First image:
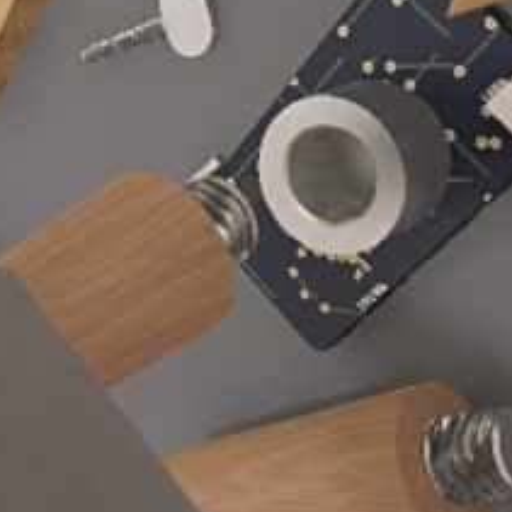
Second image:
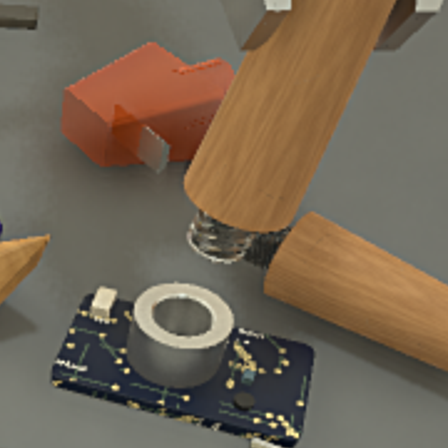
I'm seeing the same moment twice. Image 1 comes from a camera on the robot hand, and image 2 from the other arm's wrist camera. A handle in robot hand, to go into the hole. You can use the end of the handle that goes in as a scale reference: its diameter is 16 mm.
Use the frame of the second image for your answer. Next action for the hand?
Swing the handle's back end 9° left and 4° to the near side, pivoting on its tip. Shift the handle 3.2 mm left and 2.1 mm to the far side. Then push it straight in.
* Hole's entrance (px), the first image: [328, 176]
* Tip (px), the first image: [221, 217]
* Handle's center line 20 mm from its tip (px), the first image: [139, 268]
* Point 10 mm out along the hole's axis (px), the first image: [295, 190]
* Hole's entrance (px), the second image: [183, 314]
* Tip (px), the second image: [214, 246]
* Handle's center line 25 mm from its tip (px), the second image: [257, 157]
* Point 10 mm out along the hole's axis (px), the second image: [190, 286]
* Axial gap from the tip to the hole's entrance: 25.7 mm
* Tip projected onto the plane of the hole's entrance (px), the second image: [193, 321]
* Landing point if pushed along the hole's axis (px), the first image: [309, 180]
